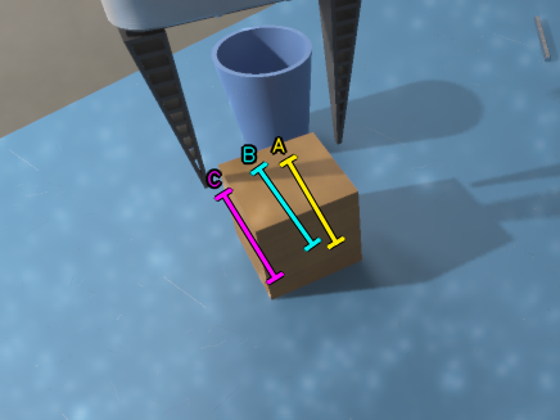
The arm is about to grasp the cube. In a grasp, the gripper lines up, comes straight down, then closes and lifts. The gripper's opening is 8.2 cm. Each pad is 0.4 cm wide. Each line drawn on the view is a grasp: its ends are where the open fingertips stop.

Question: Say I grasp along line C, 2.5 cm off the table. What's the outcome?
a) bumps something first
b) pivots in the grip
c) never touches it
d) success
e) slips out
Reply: d
